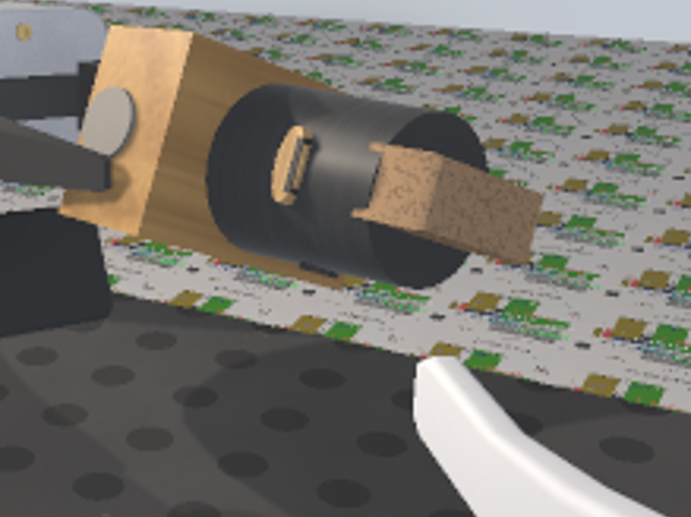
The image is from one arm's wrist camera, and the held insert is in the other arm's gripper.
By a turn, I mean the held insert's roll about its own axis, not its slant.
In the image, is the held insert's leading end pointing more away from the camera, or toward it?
Toward

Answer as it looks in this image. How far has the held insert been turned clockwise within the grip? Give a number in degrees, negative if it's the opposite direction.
+19

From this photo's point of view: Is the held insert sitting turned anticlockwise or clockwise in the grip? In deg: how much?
Clockwise, 19 degrees

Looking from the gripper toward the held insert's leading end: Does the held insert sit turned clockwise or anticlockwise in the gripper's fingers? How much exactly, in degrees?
Anticlockwise, 19 degrees
